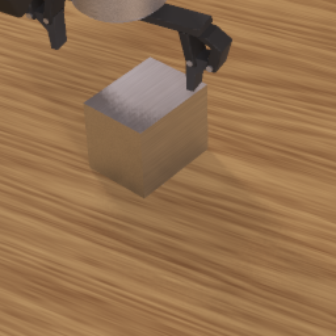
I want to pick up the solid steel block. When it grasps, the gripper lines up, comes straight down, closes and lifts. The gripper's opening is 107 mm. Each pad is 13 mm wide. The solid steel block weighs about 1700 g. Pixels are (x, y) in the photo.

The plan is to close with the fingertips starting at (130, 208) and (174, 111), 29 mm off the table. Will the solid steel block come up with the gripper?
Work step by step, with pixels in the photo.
Way in: a finger hits the solid steel block at (181, 78).
Answer: No
